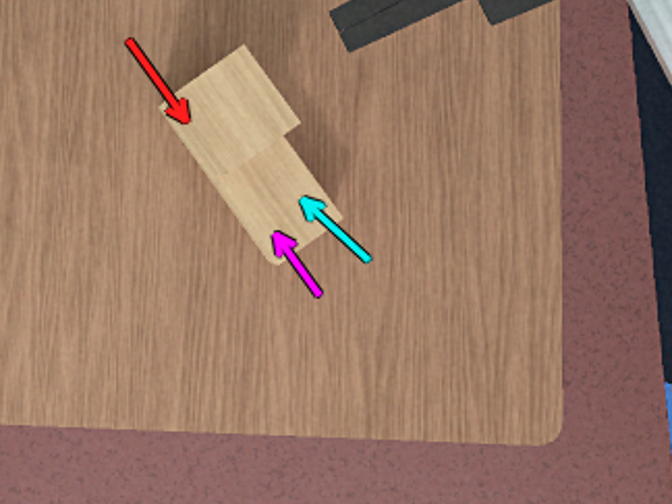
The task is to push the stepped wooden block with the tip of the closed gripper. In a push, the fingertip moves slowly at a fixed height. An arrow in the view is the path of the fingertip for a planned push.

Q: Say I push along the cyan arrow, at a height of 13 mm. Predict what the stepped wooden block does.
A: It slides along with almost no turn.
